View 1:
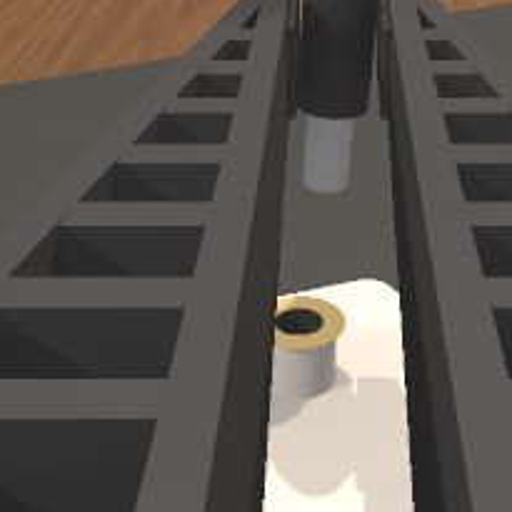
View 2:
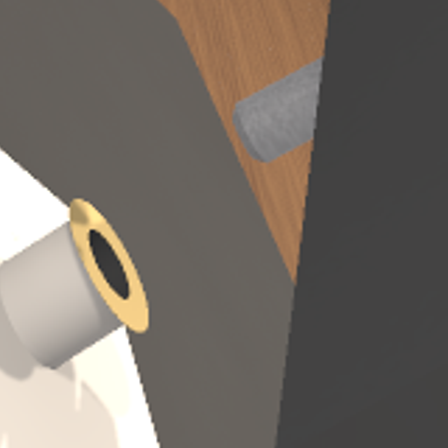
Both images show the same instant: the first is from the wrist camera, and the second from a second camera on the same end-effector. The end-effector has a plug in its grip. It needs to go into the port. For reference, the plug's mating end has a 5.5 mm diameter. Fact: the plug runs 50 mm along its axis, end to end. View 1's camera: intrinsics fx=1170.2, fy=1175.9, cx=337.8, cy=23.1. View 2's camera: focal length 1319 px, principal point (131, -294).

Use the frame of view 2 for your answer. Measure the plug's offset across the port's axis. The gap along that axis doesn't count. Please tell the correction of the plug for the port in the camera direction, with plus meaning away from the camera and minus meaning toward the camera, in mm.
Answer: -10 mm
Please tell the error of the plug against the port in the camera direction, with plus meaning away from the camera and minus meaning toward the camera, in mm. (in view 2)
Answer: +10 mm
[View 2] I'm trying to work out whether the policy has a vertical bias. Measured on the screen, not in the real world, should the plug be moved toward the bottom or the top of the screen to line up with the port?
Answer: Bottom
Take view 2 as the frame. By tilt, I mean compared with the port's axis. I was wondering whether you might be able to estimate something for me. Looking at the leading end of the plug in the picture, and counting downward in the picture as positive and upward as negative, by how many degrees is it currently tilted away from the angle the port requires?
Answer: -4°
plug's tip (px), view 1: (324, 187)
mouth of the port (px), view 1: (299, 321)
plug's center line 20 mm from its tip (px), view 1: (338, 33)
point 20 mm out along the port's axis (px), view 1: (298, 167)
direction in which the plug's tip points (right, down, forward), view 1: [-0.08, 0.94, 0.32]
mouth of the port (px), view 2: (108, 264)
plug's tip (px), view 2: (243, 137)
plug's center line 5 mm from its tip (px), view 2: (294, 110)
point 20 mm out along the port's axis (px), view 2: (321, 128)
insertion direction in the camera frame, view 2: [-0.83, 0.56, 0.08]
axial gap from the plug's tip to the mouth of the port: 12 mm
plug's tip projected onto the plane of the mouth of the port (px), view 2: (123, 214)
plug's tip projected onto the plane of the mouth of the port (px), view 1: (324, 276)
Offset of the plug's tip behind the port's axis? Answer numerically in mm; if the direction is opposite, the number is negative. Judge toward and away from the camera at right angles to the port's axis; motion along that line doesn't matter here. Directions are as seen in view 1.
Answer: 10
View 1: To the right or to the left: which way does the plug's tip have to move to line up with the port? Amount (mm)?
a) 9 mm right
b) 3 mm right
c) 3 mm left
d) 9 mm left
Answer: c
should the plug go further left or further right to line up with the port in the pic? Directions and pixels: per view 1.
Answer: further left
